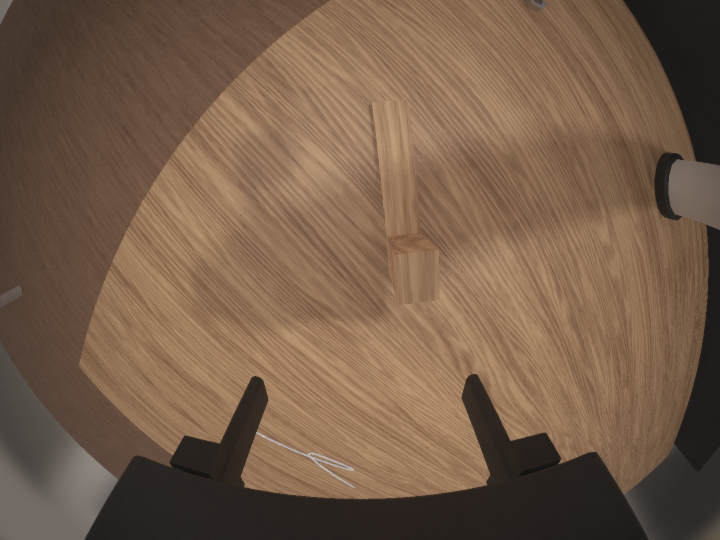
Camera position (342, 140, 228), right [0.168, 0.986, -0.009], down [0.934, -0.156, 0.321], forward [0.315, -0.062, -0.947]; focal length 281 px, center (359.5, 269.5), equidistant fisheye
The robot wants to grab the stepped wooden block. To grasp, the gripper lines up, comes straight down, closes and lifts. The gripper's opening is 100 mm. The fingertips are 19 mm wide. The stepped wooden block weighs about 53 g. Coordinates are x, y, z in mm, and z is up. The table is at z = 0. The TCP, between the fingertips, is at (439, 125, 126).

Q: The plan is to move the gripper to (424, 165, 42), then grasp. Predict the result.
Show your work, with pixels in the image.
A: Open fingertips: (346, 289) and (479, 287)
Their height above the table: 42 mm
Way in: clear.
The fingers overlap it by 23 mm from their tips.
Width at the pads: 27 mm
Once gripped, the pads press on it head-on.
Weight: about 53 g
Center of mass: (406, 231), 36 mm horizontally from the middle of where it's gripped
The pads can hold that.
Answer: It's held firmly, and lifts cleanly.
